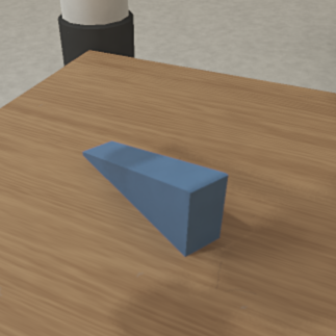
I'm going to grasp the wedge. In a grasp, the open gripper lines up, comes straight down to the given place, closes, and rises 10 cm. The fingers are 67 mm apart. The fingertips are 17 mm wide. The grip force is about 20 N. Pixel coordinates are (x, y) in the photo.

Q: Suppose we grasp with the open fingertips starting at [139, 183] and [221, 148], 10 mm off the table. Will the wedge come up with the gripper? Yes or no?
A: No
